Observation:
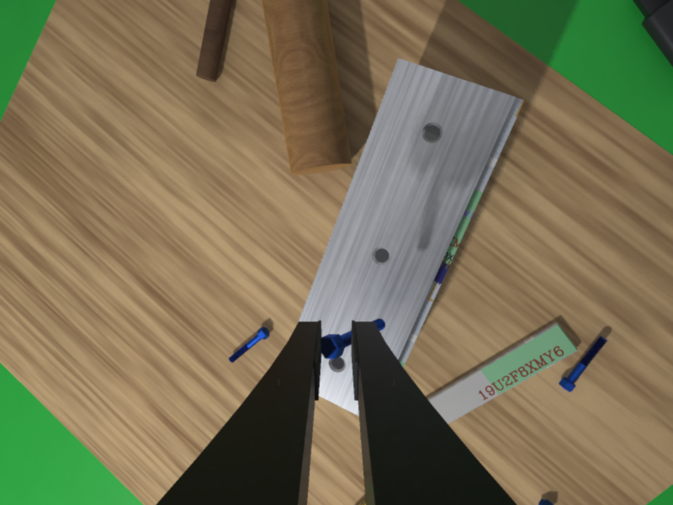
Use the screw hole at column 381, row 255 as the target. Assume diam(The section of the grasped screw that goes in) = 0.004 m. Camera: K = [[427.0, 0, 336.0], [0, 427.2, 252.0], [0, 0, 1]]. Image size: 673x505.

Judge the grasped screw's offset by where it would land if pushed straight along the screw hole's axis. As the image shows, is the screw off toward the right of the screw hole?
Yes
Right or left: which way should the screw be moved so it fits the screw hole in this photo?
left
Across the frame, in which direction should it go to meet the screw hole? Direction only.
left
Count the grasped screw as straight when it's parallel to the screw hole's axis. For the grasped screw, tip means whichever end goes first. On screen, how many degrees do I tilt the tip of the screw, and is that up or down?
2°, up
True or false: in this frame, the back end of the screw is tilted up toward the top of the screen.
True
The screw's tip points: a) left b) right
b
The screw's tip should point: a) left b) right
a
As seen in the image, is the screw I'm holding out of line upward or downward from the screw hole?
downward
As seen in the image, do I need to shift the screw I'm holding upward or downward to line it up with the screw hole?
upward
